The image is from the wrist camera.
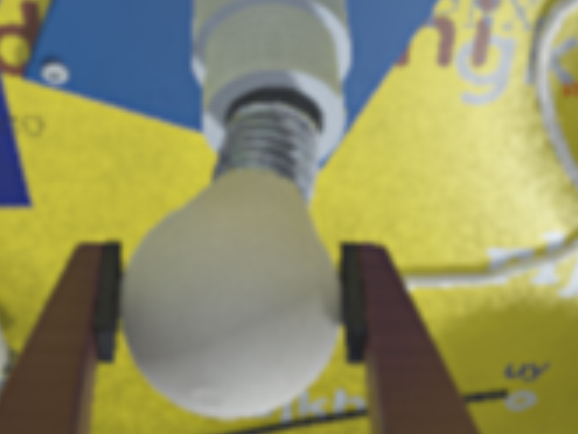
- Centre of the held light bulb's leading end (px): x=274, y=137
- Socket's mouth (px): x=273, y=124
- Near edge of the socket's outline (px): x=272, y=85
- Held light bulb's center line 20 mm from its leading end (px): x=247, y=242
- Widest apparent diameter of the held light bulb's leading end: 96 px
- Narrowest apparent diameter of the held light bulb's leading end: 69 px
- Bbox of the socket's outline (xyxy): [222, 85, 324, 159]
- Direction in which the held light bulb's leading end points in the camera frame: [0.19, -0.73, 0.65]
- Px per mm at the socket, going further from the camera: 5.1
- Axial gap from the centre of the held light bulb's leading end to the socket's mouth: 2.9 mm
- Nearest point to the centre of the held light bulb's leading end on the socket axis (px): x=274, y=138
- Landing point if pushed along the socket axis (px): x=273, y=123

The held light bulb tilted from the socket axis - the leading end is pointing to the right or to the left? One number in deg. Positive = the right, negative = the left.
11

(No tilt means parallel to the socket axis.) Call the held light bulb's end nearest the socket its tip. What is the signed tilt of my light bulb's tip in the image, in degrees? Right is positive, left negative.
11°

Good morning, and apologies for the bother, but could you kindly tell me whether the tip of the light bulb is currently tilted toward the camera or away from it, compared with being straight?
Away

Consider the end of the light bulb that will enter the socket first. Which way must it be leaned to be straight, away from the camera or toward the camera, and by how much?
Toward the camera, 2°
